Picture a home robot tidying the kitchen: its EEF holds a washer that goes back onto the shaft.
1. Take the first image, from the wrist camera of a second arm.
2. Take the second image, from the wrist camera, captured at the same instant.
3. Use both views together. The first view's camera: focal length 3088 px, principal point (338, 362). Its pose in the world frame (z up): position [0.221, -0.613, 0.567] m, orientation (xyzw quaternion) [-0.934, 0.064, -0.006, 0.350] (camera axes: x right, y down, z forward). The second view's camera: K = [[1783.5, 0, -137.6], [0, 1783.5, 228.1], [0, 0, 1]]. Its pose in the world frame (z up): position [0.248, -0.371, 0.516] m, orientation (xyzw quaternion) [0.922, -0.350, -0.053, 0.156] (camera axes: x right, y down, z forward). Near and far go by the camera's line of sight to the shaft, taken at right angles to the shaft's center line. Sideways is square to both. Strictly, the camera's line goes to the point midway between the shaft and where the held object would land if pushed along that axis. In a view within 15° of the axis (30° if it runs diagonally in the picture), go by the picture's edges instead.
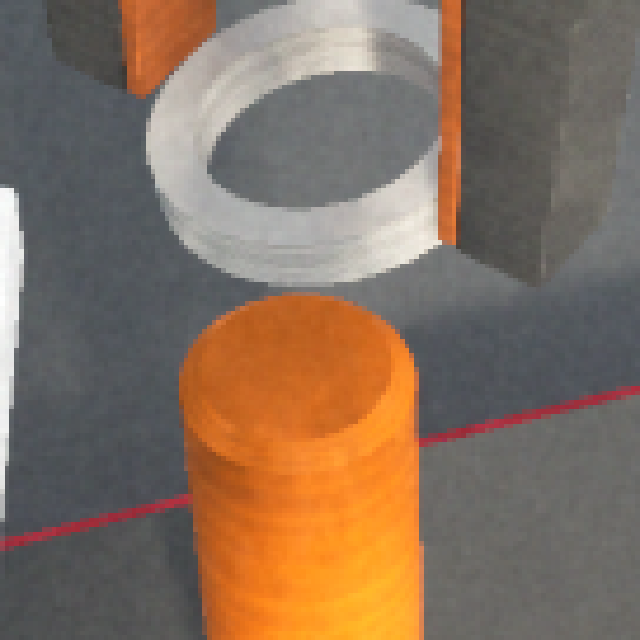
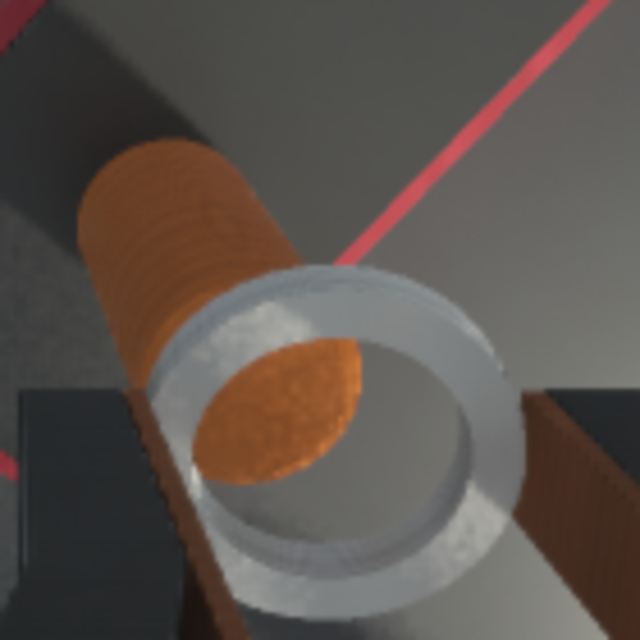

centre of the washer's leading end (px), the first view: (331, 159)
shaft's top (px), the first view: (296, 366)
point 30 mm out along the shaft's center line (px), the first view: (278, 110)
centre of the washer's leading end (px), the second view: (322, 429)
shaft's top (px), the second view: (255, 392)
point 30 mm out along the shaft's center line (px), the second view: (345, 563)
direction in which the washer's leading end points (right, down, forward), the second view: [0.12, -0.39, 0.92]
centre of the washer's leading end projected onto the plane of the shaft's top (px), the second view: (264, 331)
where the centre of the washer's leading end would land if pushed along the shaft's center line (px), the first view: (339, 324)
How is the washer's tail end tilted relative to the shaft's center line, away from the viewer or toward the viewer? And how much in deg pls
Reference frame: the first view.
away, 1°
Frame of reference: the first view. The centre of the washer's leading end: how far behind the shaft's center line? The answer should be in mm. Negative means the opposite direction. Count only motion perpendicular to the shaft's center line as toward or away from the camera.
4
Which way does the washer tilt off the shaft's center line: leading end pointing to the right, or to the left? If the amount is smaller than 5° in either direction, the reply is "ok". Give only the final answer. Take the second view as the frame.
right
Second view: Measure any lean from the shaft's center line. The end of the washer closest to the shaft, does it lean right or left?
It leans right.
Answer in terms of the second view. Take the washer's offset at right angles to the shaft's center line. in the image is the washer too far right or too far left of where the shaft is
too far right
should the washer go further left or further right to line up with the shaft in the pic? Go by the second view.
further left
